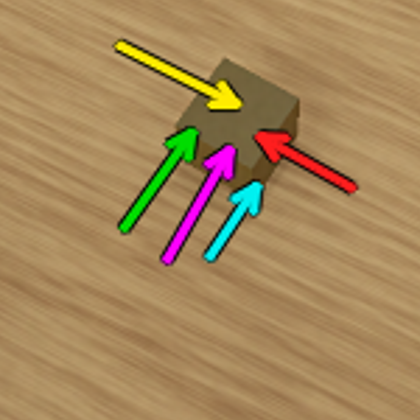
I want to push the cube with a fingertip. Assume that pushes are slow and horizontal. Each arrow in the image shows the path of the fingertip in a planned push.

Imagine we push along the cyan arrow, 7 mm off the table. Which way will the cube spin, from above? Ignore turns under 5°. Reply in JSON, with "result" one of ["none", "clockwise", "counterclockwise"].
{"result": "counterclockwise"}
